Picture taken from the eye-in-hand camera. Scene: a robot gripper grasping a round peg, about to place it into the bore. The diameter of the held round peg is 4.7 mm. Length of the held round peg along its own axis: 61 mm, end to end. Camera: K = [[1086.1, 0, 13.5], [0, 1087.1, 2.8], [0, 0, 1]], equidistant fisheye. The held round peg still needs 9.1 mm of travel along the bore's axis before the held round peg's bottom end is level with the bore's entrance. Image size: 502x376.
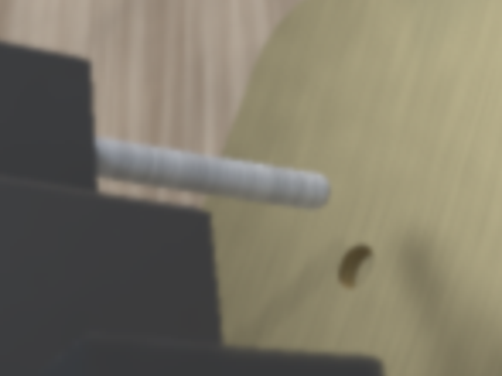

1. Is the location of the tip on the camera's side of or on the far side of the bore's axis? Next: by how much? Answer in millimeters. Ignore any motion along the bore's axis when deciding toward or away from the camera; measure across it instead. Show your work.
Tip at (327, 193), bore at (355, 266)
Gap along the axis ≈ 9.1 mm
Pushed straight in, it lands at (373, 219)
Its miss has a component of 7.3 px away from the camera
Scale that way ≈ 4.91 px/mm
Offset = 7.3 / 4.91 = 1.5 mm
Final answer: Far side, 1.5 mm
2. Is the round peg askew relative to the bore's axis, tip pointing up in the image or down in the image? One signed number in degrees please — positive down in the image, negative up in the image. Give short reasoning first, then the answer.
Tip at (327, 193)
30 mm back along its center line: (116, 160)
If it were straight, that would be at (149, 94)
The difference has a component of 74.1 px down in the image
At about 8.62 px/mm, that's 74.1 / 8.62 = 8.6 mm
Its tail end leans asin(8.6 / 30) = 17° that way, so its tip points up in the image
Final answer: -17
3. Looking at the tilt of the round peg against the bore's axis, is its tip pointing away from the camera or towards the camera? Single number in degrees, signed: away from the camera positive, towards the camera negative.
-4
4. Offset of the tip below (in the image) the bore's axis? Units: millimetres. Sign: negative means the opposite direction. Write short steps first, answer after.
Tip at (327, 193), bore at (355, 266)
Gap along the axis ≈ 9.1 mm
Pushed straight in, it lands at (373, 219)
Its miss has a component of 49.6 px up in the image
Scale that way ≈ 7.56 px/mm
Offset = 49.6 / 7.56 = 6.6 mm
Final answer: -6.6
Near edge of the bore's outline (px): (369, 274)
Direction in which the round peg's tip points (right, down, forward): [0.94, 0.20, 0.27]
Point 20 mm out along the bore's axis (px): (248, 211)
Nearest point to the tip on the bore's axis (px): (309, 242)
